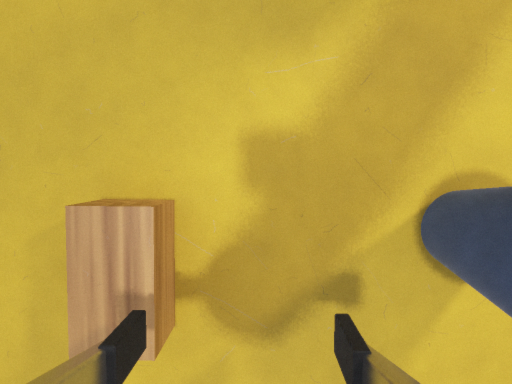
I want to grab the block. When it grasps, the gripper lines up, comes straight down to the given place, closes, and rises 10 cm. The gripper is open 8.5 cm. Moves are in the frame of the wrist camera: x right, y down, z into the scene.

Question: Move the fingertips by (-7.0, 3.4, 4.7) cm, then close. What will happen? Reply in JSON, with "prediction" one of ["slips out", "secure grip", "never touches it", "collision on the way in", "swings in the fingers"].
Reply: {"prediction": "never touches it"}
